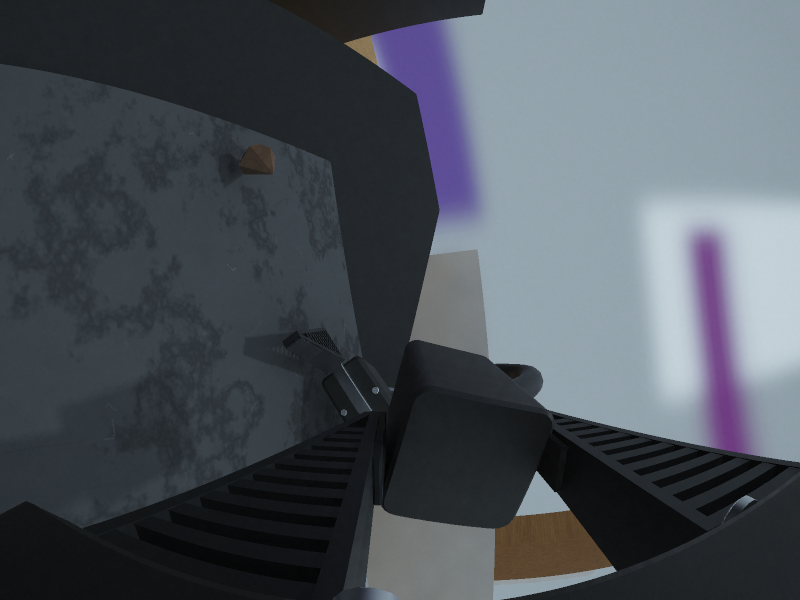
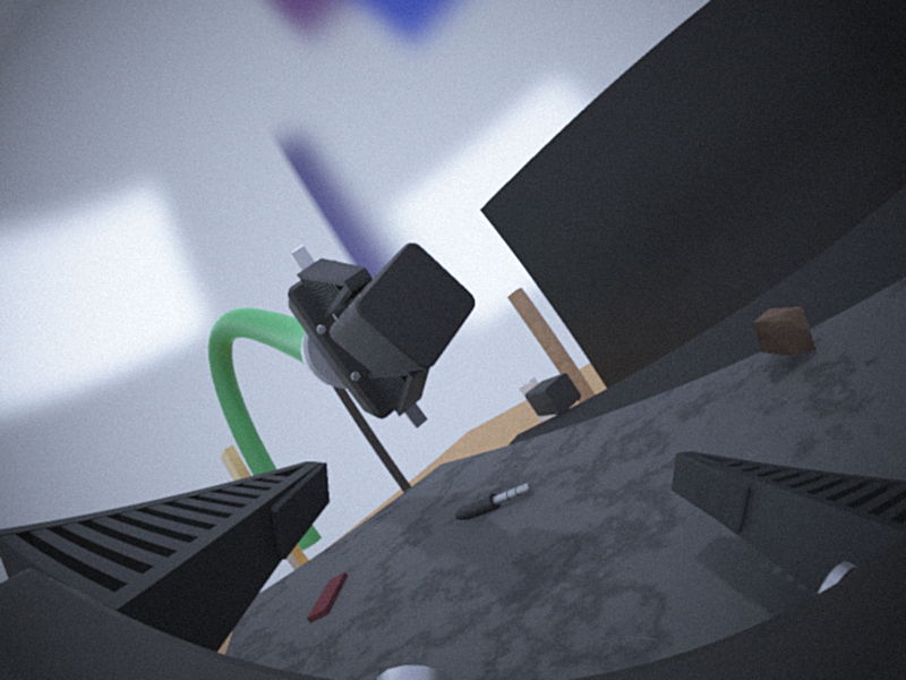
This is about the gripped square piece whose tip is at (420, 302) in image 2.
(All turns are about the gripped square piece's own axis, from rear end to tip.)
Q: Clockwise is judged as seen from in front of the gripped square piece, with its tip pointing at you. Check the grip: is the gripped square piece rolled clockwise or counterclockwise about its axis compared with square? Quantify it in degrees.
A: 14° counterclockwise
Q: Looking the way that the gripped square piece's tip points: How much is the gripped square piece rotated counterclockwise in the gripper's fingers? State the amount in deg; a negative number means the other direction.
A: -14
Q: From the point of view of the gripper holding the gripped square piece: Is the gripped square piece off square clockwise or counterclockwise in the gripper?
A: clockwise
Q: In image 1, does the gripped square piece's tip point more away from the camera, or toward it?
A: away
